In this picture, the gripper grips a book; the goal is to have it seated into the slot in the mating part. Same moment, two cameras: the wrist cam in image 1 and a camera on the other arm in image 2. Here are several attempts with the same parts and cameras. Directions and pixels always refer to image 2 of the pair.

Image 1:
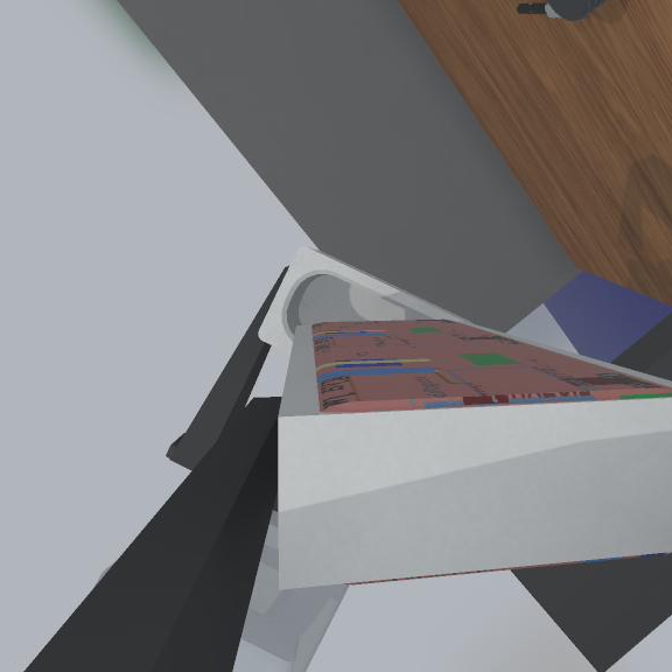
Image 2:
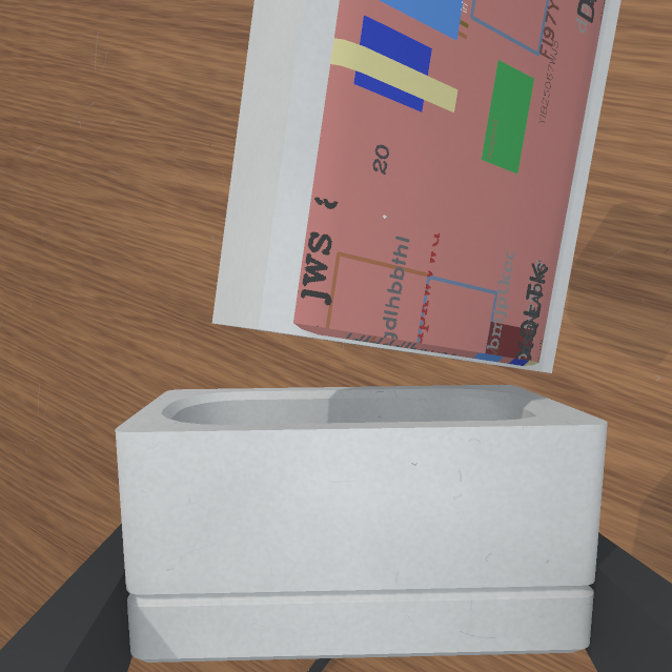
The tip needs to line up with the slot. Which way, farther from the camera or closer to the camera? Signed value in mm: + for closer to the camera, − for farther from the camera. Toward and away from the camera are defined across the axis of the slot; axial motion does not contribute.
-1.3
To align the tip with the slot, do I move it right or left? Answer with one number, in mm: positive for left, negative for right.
6.9
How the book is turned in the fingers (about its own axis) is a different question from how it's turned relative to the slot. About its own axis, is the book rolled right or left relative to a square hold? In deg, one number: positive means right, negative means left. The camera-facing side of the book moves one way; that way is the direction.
0
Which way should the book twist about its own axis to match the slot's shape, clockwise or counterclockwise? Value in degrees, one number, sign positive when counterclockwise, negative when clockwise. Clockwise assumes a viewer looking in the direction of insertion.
-26
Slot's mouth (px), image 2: (350, 403)
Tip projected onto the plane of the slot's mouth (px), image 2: (392, 405)
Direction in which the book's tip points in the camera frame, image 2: [-0.14, 0.99, 0.08]
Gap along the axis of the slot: 9.3 mm

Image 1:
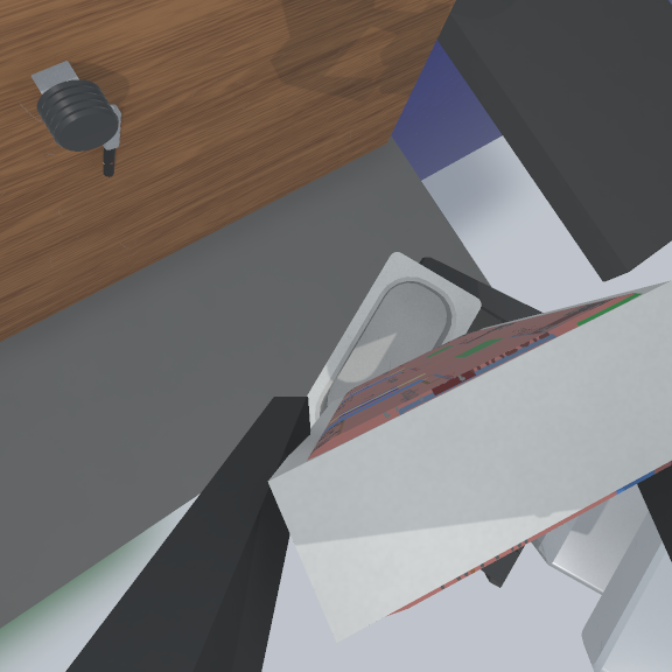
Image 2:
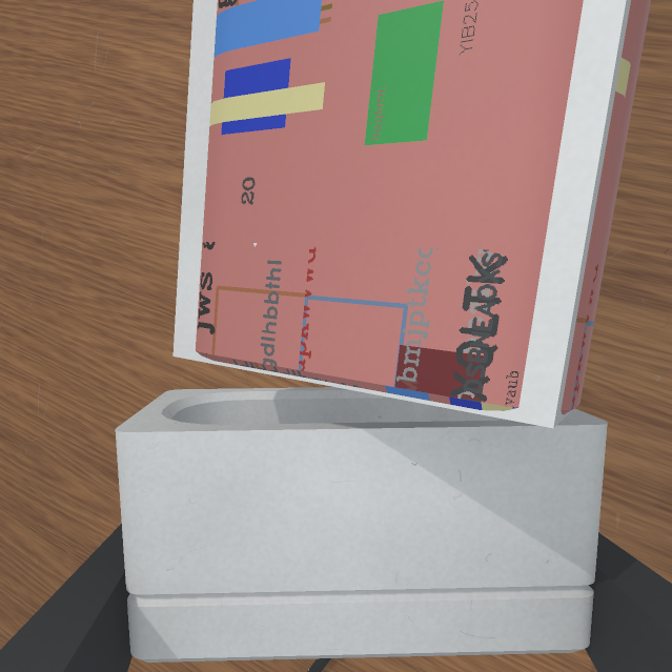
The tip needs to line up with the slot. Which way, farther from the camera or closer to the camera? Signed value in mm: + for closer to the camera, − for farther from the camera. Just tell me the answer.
-13.9
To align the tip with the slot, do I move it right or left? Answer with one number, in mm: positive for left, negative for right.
1.4
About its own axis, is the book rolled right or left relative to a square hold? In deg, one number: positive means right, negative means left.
25
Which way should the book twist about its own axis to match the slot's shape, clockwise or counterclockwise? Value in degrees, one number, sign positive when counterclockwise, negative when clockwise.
34
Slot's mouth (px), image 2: (350, 403)
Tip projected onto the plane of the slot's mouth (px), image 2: (360, 422)
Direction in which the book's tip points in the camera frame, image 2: [-0.09, 0.98, 0.15]
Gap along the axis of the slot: 6.2 mm

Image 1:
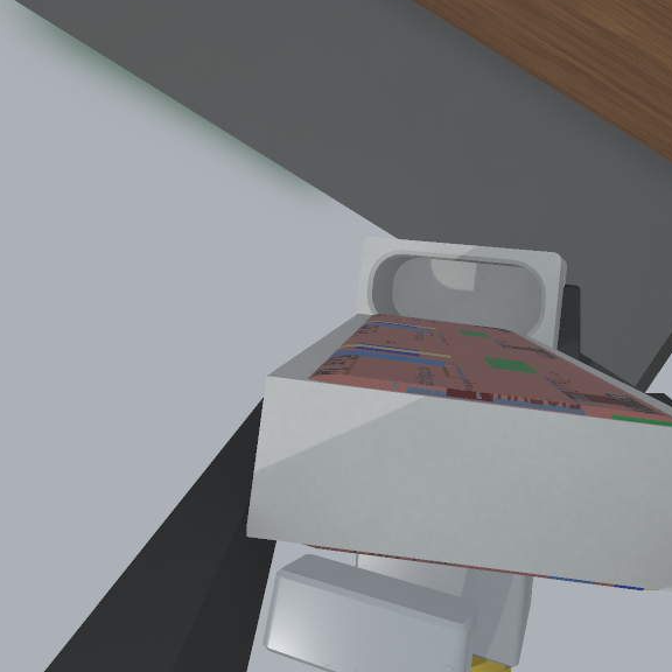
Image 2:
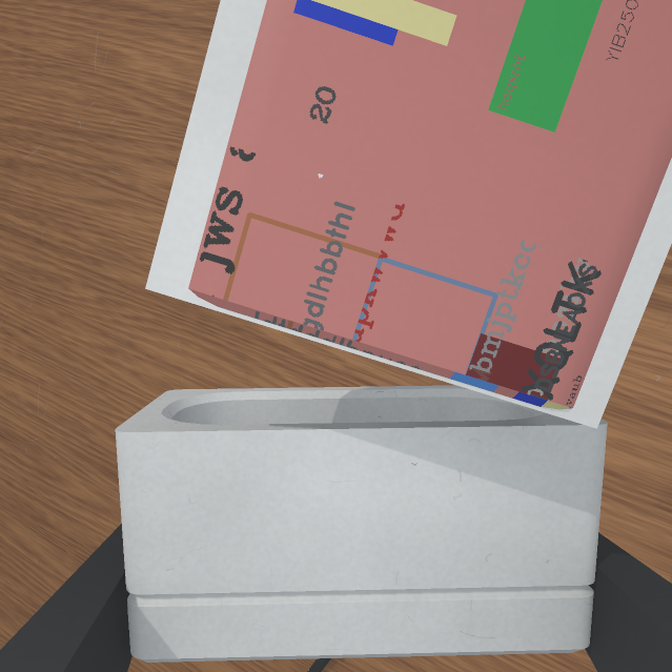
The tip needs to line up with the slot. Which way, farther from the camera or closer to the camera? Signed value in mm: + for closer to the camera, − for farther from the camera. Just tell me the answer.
-18.6
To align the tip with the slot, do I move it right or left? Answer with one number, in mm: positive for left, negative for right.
2.7
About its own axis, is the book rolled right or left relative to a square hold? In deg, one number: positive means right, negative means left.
-8
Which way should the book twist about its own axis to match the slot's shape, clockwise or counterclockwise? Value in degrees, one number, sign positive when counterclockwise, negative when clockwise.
1
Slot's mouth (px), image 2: (350, 403)
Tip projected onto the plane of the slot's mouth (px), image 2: (369, 430)
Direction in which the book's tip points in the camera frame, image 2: [-0.30, 0.94, 0.15]
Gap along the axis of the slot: 10.5 mm
